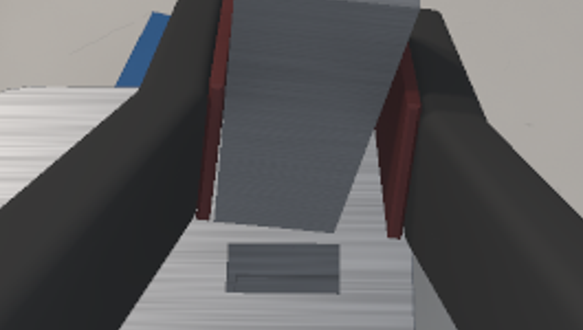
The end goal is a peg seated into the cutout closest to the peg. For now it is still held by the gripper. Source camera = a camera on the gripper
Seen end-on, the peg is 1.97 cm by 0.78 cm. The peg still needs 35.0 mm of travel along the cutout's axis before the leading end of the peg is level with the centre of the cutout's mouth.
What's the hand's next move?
Swing the peg's back end 6 degrees left and 4 degrees to the far side, pivoting on its tip. Twist it 3 degrees counterclockwise, as seen from its back end. Then guide it straight in.

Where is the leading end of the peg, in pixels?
(276, 203)

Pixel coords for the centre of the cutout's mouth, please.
(283, 268)

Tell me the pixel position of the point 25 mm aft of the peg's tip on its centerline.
(287, 152)

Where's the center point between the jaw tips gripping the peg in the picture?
(306, 55)

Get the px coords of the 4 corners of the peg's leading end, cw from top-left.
(219, 174), (336, 186), (333, 233), (213, 221)

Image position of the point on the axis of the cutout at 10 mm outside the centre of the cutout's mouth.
(280, 250)

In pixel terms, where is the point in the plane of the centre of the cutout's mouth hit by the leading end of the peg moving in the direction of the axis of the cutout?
(284, 270)

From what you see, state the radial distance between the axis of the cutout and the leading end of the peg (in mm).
0.4
